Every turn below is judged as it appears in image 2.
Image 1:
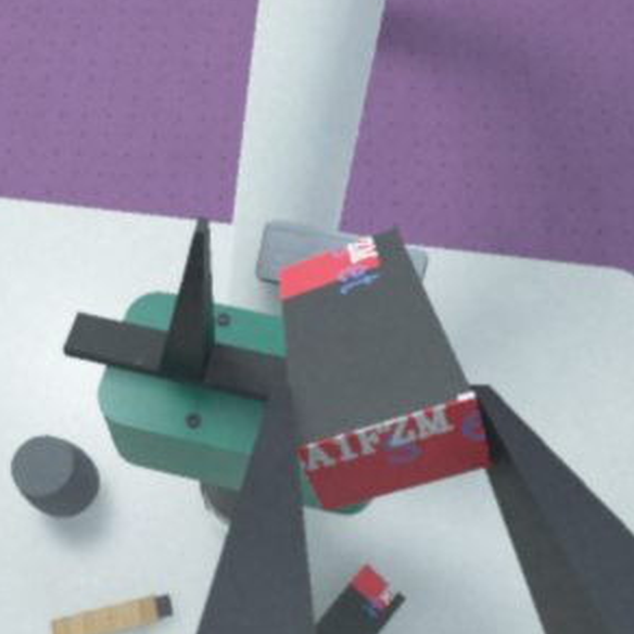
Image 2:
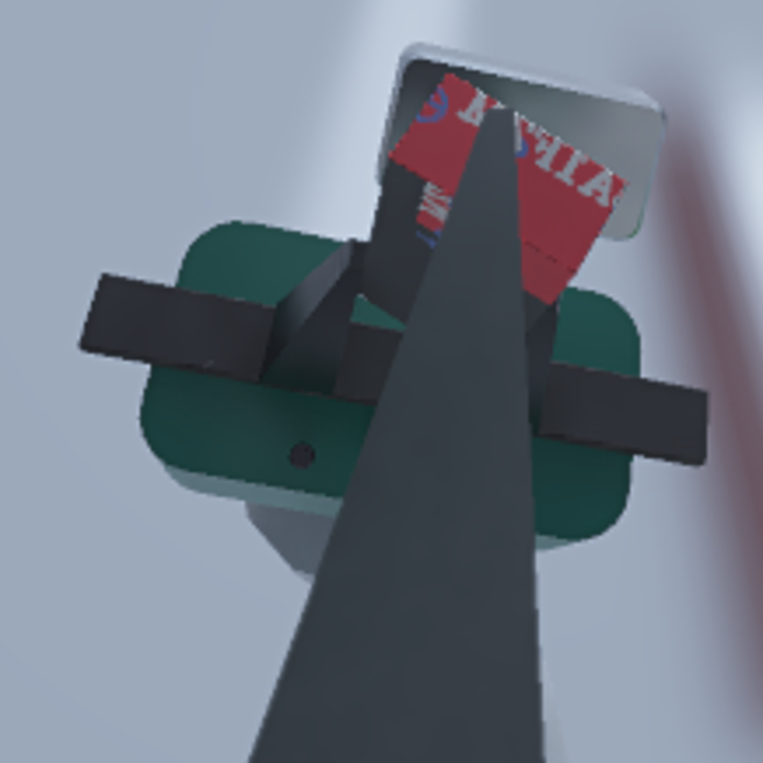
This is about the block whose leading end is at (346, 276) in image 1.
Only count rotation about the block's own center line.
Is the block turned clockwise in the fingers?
yes

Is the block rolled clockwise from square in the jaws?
yes

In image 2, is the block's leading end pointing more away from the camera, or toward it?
toward
